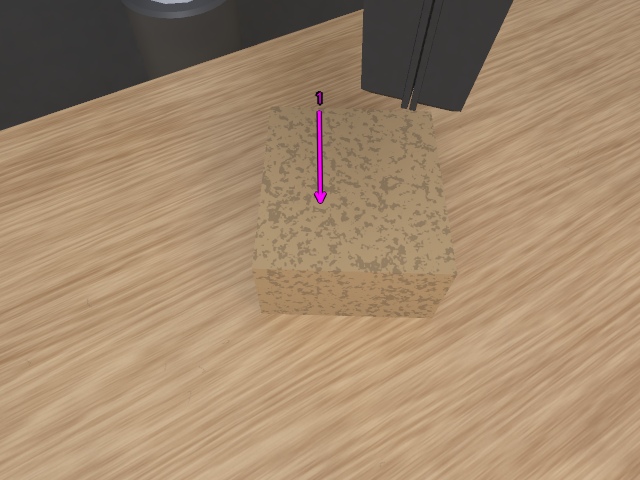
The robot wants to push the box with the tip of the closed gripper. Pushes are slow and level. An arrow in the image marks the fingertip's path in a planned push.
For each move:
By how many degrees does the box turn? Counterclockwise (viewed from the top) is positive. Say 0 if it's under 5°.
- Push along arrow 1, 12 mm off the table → 9
